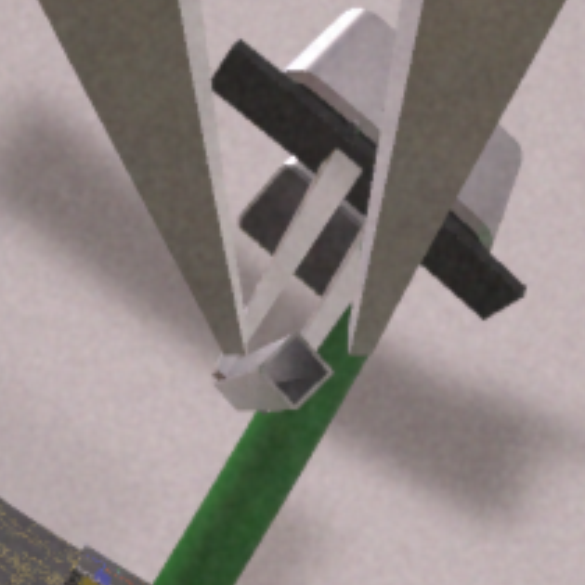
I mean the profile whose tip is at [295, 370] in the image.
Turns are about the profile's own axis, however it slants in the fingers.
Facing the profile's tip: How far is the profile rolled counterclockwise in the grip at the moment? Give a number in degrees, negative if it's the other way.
-10.9
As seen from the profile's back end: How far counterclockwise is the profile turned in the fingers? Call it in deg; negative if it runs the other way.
10.9
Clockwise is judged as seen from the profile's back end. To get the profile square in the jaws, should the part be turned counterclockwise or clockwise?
clockwise
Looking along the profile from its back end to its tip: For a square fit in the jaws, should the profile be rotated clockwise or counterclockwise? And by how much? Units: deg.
10.9° clockwise
